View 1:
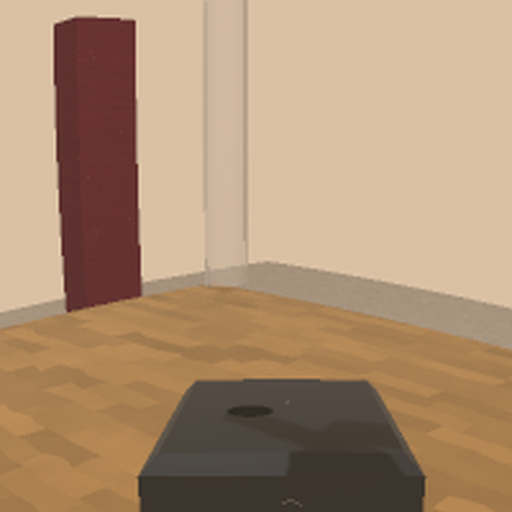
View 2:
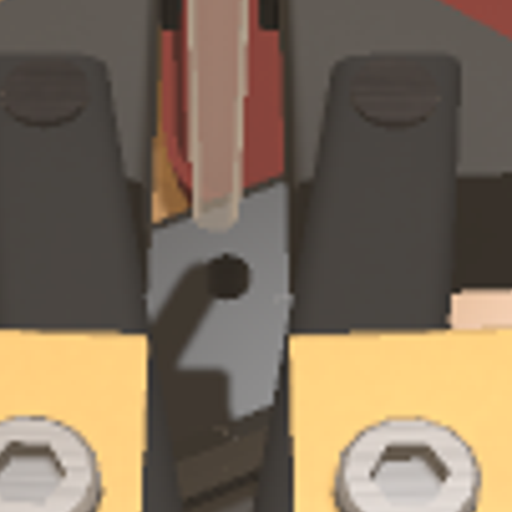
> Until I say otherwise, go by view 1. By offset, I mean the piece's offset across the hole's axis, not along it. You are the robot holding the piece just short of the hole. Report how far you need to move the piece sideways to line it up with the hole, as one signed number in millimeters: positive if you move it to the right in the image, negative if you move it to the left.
+2.8 mm

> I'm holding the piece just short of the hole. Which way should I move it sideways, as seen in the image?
Right.
